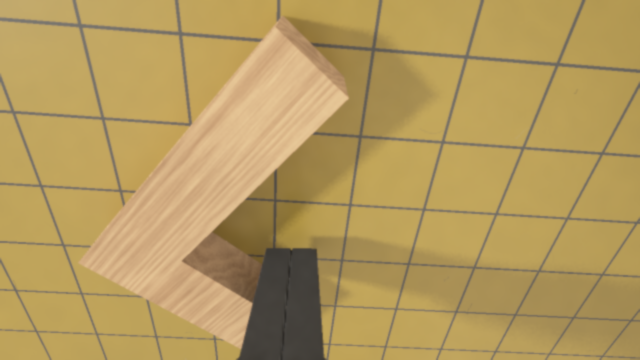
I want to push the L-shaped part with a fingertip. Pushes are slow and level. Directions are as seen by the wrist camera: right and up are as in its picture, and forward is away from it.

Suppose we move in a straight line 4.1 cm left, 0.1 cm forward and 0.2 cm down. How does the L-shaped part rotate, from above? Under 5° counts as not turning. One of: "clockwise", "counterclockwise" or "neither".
clockwise
